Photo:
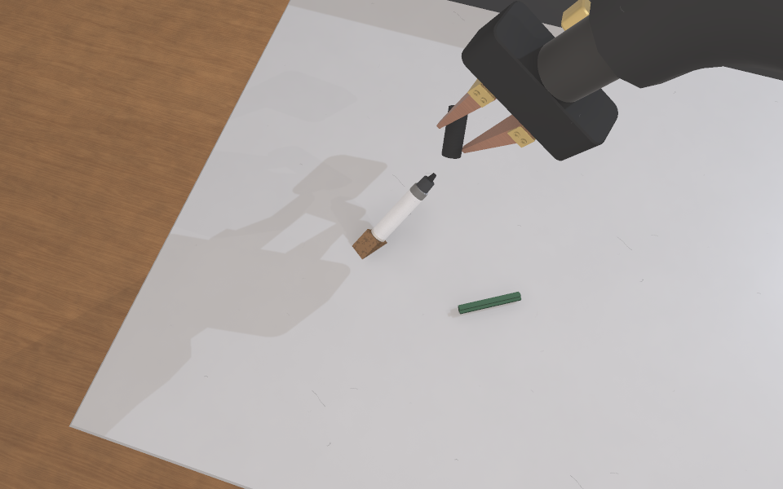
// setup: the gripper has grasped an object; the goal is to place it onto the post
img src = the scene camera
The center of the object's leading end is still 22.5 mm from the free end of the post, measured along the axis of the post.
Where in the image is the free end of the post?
(434, 174)

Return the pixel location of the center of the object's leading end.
(451, 155)

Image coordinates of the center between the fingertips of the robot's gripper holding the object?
(451, 137)

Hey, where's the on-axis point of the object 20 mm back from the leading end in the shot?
(454, 134)

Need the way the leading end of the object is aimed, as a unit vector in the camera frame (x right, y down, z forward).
[-0.12, 0.90, 0.41]

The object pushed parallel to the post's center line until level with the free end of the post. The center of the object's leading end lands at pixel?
(434, 173)

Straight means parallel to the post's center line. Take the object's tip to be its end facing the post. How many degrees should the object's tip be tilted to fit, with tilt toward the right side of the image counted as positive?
-33°

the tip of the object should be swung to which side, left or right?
left

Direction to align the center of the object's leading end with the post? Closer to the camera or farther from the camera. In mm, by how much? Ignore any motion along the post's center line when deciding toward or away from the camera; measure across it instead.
Unclear from this view: probably between 14.0 mm closer and 2.0 mm farther. A closer look or another angle would help.

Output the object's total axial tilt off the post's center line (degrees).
34
